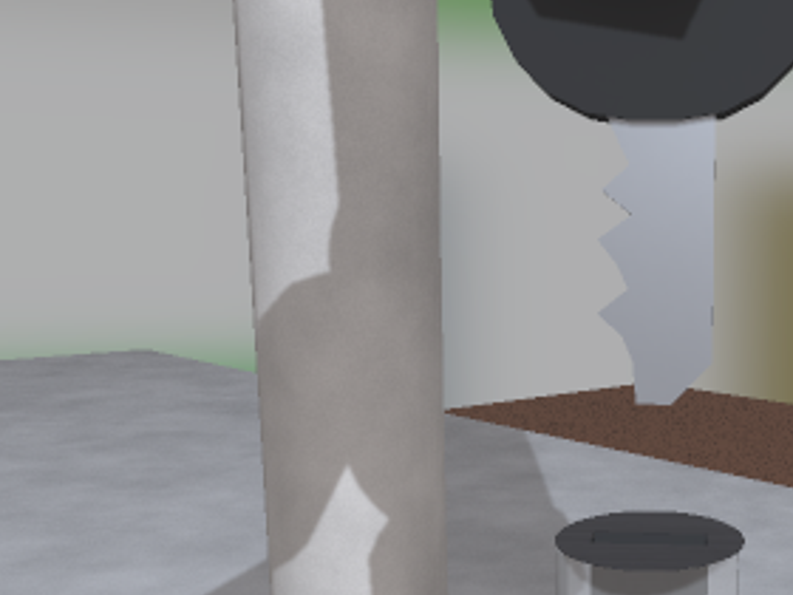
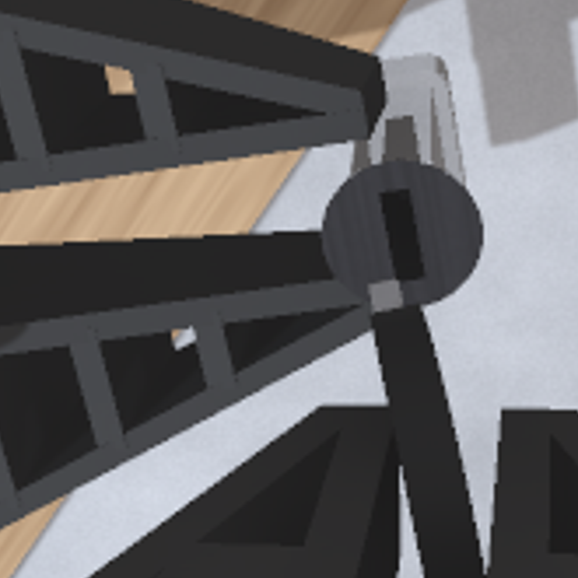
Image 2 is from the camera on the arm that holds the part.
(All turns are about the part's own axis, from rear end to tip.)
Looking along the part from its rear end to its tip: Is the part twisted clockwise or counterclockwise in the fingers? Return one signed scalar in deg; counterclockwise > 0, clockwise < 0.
+9
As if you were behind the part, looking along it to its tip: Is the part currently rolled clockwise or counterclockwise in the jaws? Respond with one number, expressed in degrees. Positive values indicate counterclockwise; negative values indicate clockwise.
+9
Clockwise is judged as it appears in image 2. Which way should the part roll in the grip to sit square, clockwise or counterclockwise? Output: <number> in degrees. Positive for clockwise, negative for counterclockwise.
+9
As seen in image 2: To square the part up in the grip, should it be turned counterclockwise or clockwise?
Clockwise
